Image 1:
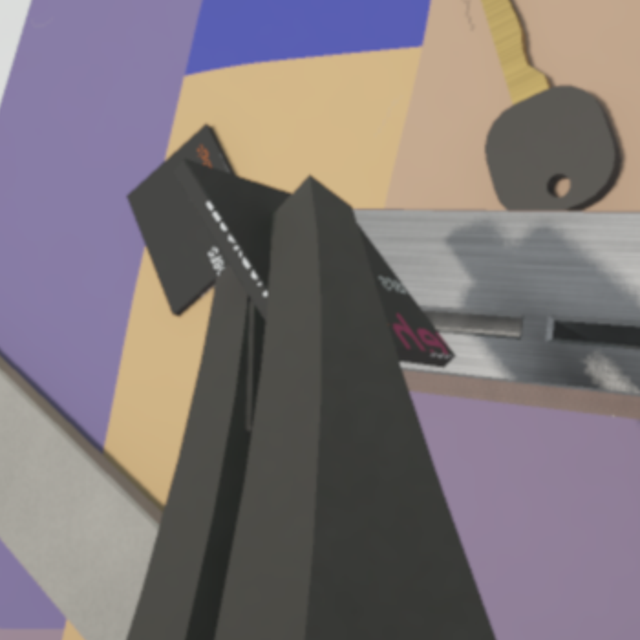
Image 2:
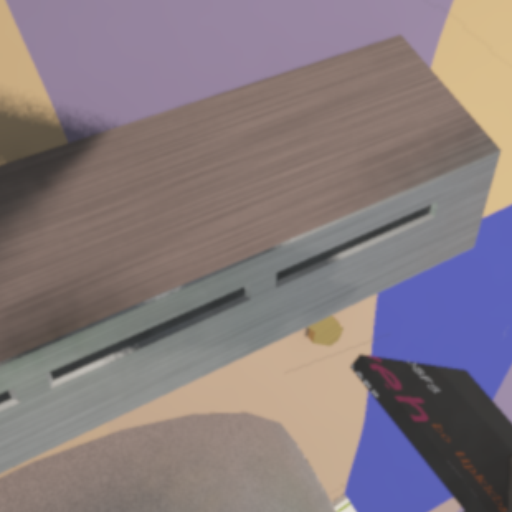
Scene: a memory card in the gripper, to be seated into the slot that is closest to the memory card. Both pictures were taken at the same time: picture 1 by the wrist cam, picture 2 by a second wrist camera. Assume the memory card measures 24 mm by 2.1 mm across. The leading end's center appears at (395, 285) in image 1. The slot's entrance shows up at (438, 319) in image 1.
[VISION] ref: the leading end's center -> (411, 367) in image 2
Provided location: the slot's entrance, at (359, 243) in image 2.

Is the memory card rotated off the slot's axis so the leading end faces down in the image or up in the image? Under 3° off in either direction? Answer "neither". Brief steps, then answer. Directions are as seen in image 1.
Leading end at (395, 285)
30 mm back along its center line: (240, 248)
If it were straight, that would be at (246, 215)
The difference has a component of 32.7 px down in the image
At about 9.93 px/mm, that's 32.7 / 9.93 = 3.3 mm
Its tail end leans asin(3.3 / 30) = 6° that way, so its leading end points up in the image
Answer: up

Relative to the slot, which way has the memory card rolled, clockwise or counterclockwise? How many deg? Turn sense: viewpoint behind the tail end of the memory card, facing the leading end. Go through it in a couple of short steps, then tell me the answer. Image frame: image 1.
Across its leading end, its midline runs from (389, 291) to (400, 279)
Matched to the slot, that would run from (394, 294) to (395, 277)
So it's rolled about 44° clockwise
Answer: 44° clockwise

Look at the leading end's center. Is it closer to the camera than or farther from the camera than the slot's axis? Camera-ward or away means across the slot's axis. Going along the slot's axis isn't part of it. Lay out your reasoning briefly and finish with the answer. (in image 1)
Image 1: leading end at (395, 285), slot at (438, 319)
Image 2: leading end at (411, 367), slot at (359, 243)
Let g be the gap along the axis, d the offset away from image 1's camera, and s the offset downward in image 1
s ≈ -1.6 mm
In image 1 it looks 6.4 mm out along the axis: 0.52 g + 0.86 d + 0.01 s = 6.4
In image 2 it looks 16.5 mm out along the axis: 0.88 g + 0.32 d - 0.35 s = 16.5
Solving: g = 19.7 mm, d = -4.5 mm
Answer: closer

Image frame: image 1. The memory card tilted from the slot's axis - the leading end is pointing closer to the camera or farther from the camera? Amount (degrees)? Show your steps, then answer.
If it were straight, the memory card would be seen about 34° from end-on
It's seen about 33° from end-on
Its tail end leans 34 - 33 = 1° closer to the camera, so its leading end points farther from the camera
Answer: 1° farther
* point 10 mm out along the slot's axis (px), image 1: (402, 303)
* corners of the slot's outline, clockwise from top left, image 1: (366, 305), (519, 316), (517, 335), (364, 322)
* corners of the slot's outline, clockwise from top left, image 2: (279, 273), (434, 205), (432, 216), (279, 284)
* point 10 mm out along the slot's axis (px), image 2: (400, 296)
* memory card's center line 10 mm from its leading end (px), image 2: (458, 422)
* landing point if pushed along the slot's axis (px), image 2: (329, 257)
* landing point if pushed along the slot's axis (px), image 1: (468, 320)

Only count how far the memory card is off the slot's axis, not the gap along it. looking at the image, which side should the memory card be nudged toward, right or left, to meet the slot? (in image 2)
right
